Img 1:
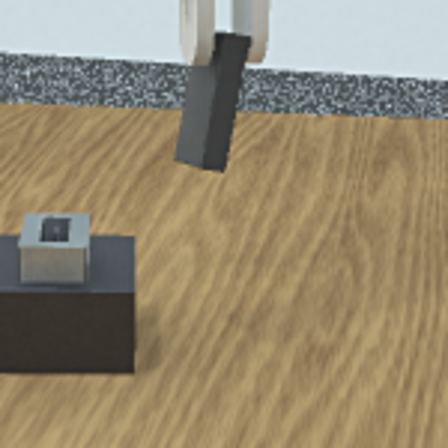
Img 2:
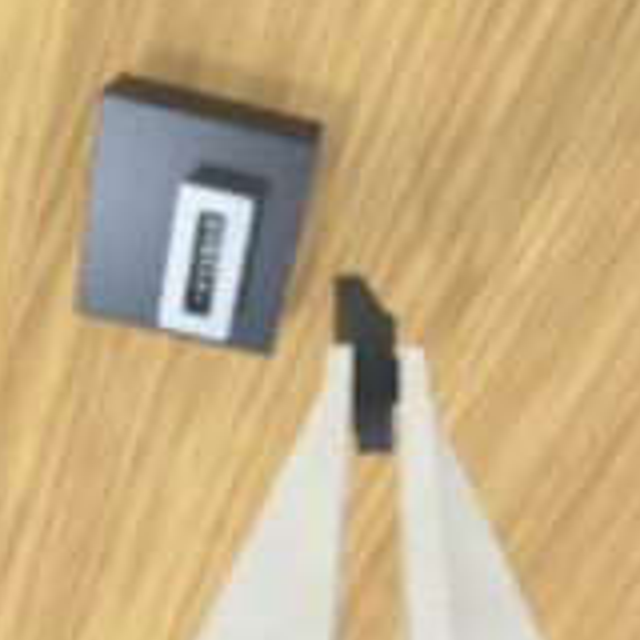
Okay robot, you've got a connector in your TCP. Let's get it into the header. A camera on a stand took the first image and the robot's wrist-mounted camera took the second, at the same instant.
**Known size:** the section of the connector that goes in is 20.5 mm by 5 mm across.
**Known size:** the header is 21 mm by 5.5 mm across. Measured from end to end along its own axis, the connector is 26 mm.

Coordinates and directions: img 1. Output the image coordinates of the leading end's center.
(199, 166)

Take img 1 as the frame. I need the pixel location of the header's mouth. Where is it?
(55, 229)

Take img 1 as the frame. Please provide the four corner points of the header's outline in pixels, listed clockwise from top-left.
(43, 217), (71, 217), (67, 242), (38, 242)

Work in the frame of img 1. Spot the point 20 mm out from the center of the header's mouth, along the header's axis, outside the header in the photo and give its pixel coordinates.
(55, 126)

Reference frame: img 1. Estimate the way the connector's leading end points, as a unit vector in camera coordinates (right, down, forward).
[-0.17, 0.97, 0.15]

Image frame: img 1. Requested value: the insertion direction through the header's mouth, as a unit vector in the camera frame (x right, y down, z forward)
[-0.01, 0.95, 0.31]

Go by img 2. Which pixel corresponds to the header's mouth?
(204, 265)

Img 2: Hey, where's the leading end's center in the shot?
(348, 331)

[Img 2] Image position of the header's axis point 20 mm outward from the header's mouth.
(183, 312)

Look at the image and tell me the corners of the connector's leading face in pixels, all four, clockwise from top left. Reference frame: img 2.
(333, 274), (362, 273), (362, 385), (334, 387)

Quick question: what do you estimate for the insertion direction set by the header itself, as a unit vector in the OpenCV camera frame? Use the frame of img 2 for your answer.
[0.02, -0.47, 0.88]

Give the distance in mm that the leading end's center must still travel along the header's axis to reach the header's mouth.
12.6 mm

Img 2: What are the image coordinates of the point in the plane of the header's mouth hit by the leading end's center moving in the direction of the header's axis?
(350, 301)

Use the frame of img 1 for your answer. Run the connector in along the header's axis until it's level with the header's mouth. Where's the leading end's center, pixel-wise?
(197, 231)

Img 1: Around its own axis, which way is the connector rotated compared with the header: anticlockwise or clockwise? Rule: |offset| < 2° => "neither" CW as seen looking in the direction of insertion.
Anticlockwise

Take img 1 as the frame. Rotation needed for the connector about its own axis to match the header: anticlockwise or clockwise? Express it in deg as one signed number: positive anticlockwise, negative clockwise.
-13

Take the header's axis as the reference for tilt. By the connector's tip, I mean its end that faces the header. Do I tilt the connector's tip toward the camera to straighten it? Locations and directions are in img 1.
No.

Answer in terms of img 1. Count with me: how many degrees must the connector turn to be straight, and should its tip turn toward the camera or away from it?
9 degrees, away from the camera.

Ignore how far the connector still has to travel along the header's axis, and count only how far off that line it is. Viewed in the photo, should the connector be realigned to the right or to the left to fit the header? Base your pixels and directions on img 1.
Left

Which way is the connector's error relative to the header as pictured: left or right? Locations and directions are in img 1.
Right

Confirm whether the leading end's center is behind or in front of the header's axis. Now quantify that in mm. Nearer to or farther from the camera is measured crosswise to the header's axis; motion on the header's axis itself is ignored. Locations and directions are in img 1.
0.5 mm in front

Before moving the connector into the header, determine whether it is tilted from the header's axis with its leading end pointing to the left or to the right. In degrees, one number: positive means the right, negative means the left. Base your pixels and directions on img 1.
-9
